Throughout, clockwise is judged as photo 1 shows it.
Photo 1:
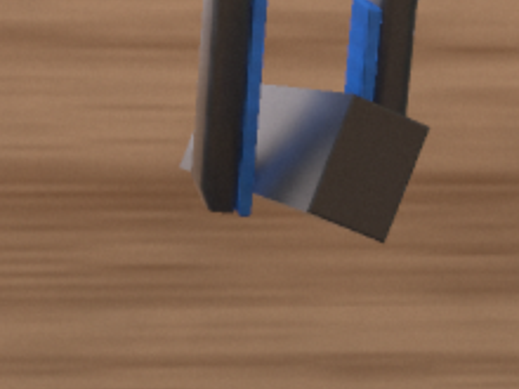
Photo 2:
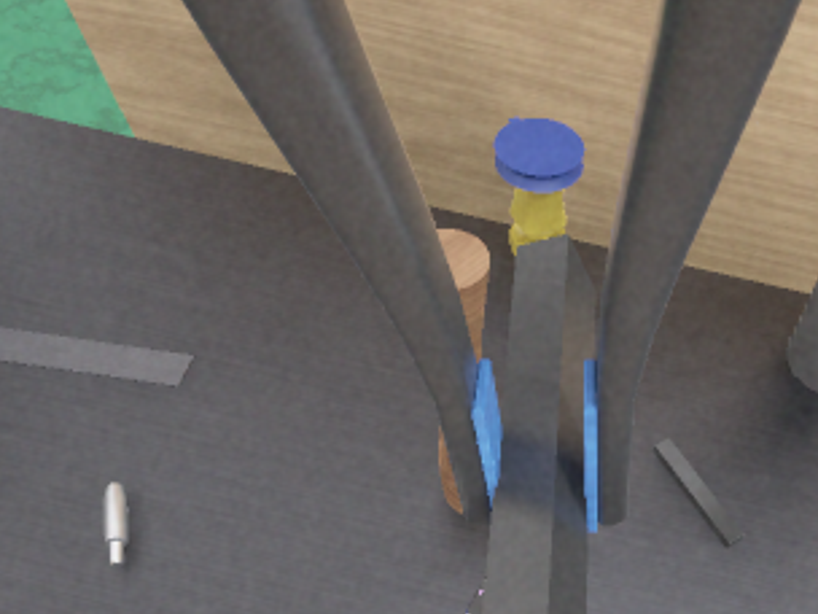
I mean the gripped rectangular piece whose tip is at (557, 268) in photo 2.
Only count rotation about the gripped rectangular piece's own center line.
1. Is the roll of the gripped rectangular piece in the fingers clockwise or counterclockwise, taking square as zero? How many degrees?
Clockwise, 18.6°
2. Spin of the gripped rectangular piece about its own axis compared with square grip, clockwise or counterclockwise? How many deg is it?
Clockwise, 18.6°
